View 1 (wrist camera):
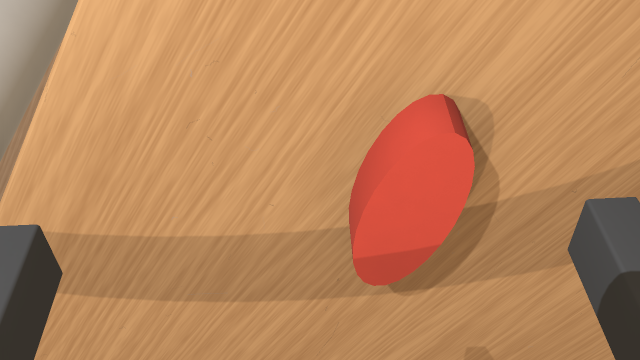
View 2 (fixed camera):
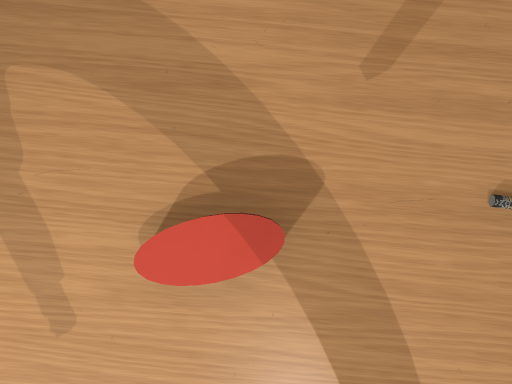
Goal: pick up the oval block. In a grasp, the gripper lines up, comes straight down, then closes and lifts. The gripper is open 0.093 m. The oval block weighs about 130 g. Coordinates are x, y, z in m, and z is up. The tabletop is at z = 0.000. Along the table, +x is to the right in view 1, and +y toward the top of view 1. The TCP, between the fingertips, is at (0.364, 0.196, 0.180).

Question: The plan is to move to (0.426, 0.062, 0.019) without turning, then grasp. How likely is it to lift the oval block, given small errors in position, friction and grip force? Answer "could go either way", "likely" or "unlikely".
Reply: likely

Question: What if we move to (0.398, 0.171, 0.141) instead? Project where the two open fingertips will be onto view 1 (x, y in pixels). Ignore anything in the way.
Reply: (262, 192) and (630, 176)

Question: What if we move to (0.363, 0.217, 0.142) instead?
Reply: (68, 33) and (534, 13)

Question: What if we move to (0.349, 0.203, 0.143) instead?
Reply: (20, 95) and (457, 76)

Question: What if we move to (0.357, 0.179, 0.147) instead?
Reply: (84, 191) and (480, 173)

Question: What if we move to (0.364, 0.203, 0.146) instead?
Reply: (89, 103) and (532, 83)

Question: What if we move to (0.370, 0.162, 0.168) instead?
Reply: (136, 305) and (540, 286)
